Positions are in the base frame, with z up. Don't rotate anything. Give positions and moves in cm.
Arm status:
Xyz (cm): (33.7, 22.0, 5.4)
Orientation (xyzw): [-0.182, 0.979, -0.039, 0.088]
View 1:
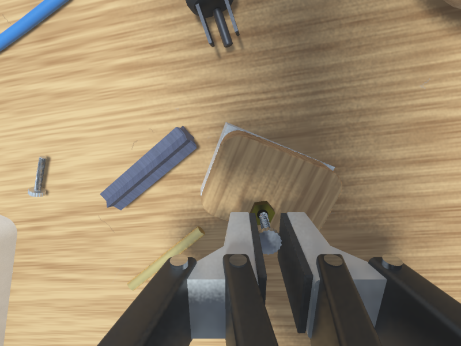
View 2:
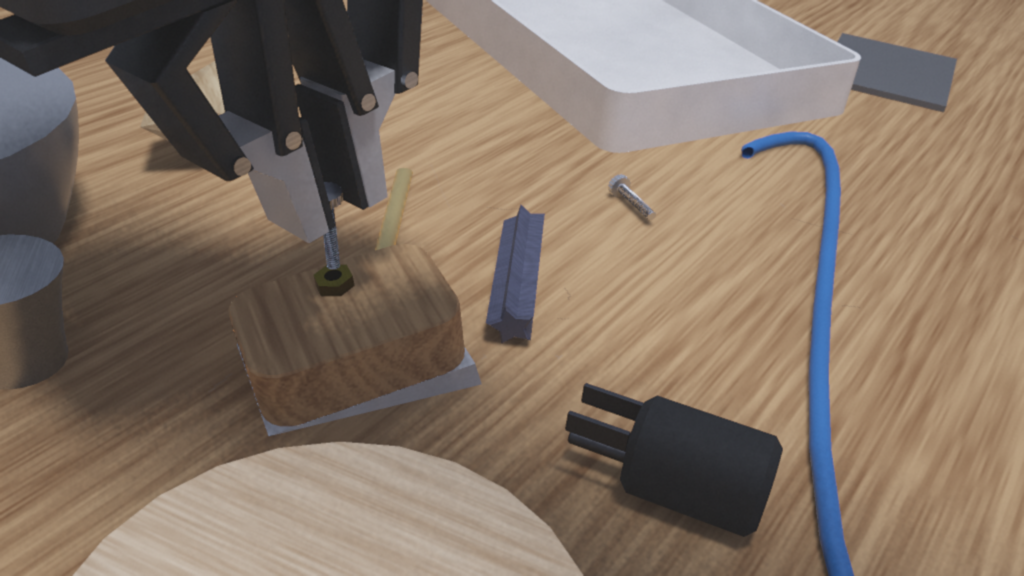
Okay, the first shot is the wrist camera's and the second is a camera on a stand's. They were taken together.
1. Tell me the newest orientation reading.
[-0.182, 0.979, -0.039, 0.088]

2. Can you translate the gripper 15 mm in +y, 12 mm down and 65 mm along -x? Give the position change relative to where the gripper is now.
(-6.5, 1.5, -1.2)
